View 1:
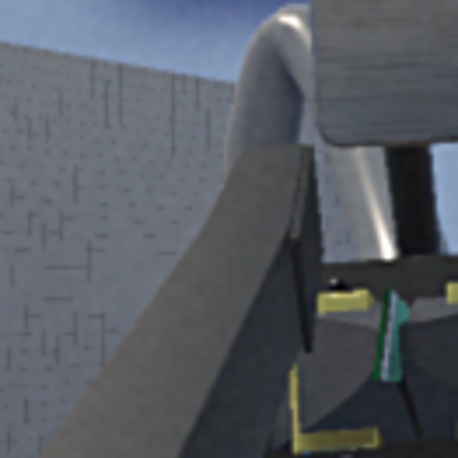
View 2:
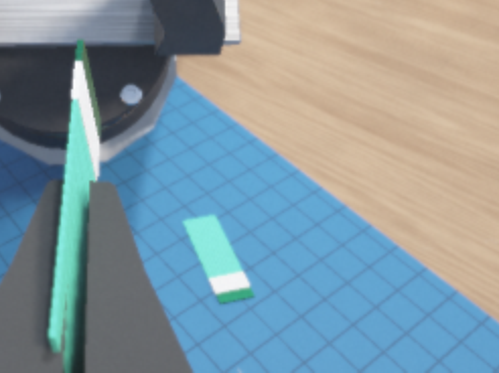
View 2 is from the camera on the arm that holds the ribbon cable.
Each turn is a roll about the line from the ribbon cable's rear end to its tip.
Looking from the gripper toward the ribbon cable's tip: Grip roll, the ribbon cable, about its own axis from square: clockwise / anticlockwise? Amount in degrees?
anticlockwise, 11°
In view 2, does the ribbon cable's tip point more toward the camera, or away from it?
away
